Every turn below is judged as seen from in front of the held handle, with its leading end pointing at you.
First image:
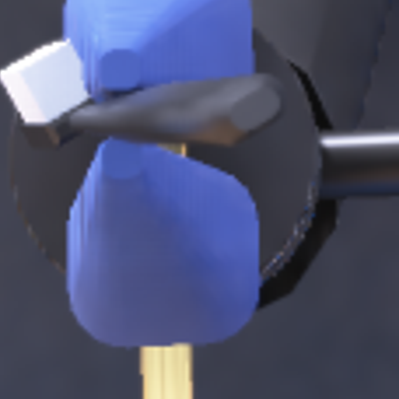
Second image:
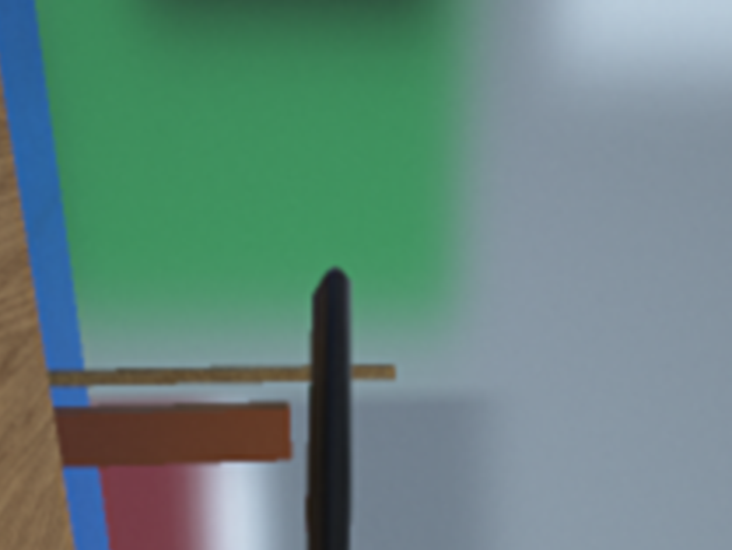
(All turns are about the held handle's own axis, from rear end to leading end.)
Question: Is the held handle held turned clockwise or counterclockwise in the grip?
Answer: Counterclockwise
